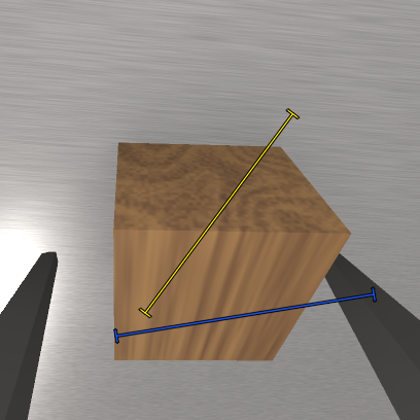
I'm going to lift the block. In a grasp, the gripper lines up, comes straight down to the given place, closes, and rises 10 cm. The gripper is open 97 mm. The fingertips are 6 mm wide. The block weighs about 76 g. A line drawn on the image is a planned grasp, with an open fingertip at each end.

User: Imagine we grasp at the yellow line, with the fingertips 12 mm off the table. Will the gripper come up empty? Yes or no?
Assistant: No
